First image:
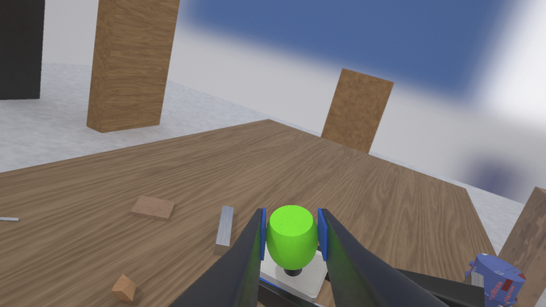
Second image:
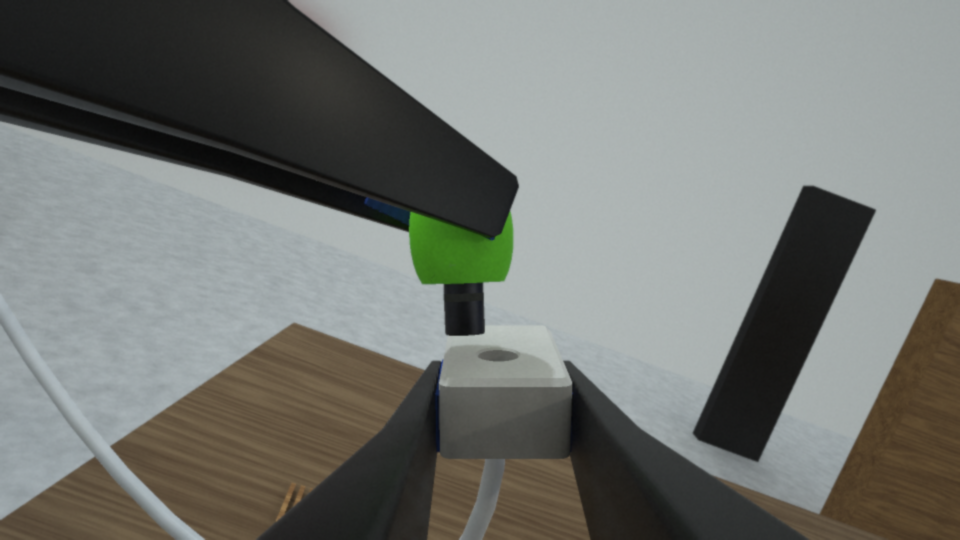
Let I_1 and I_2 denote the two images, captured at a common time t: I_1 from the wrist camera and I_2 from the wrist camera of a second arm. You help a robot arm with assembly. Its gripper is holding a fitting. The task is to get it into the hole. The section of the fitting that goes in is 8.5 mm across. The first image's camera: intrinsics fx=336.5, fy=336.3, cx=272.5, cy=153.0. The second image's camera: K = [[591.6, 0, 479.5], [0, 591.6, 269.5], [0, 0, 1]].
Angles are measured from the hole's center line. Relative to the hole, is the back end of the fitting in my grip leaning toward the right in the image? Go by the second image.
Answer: No
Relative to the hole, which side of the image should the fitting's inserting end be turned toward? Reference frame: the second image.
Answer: Left
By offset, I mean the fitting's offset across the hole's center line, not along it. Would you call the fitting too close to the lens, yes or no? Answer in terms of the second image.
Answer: Yes
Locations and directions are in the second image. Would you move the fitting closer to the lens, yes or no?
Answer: No
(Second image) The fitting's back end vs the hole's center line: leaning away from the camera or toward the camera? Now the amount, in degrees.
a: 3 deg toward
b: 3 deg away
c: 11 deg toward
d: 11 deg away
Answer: d
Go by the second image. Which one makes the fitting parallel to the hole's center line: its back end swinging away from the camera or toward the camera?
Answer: Toward
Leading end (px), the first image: (293, 268)
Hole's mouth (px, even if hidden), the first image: (294, 262)
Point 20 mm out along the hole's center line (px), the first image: (302, 235)
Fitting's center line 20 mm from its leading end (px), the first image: (292, 238)
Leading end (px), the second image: (465, 334)
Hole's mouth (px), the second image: (498, 354)
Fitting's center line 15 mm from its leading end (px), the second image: (462, 263)
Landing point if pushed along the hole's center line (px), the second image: (465, 356)
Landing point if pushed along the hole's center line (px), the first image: (291, 275)
